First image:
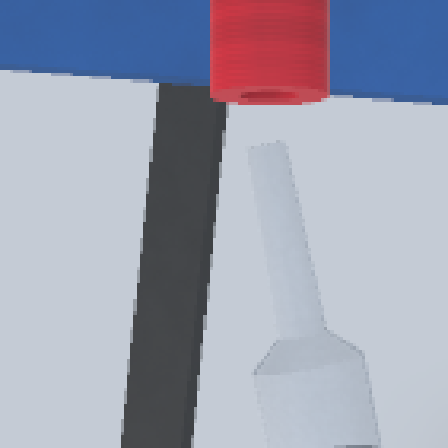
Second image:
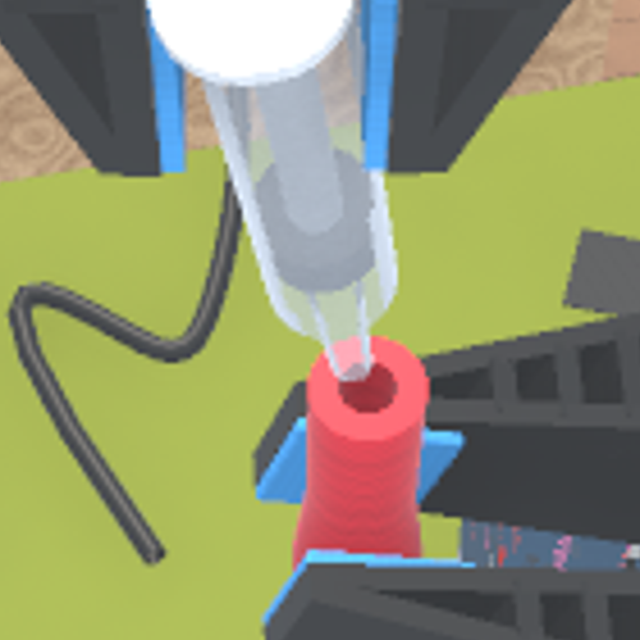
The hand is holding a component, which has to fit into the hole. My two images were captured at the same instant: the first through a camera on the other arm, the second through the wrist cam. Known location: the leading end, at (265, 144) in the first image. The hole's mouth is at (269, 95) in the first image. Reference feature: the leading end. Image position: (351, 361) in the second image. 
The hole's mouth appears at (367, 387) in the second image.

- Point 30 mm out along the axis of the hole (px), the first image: (269, 395)
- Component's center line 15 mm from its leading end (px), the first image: (293, 289)
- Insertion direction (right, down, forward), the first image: [0.00, -1.00, 0.02]
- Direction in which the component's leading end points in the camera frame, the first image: [-0.19, -0.98, -0.10]
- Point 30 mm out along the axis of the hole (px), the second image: (378, 215)
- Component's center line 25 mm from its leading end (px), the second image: (329, 267)
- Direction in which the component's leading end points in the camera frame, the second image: [0.11, 0.13, 0.99]
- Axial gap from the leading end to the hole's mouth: 4.6 mm
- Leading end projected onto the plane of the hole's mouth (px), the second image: (350, 385)
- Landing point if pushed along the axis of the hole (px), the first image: (265, 98)
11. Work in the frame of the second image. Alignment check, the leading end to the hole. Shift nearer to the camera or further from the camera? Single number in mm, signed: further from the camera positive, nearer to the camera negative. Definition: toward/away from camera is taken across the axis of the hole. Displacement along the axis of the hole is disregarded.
-0.2
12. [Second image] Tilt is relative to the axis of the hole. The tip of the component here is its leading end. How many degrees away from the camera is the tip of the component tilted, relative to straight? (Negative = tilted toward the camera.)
12°
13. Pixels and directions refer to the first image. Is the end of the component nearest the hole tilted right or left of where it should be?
left
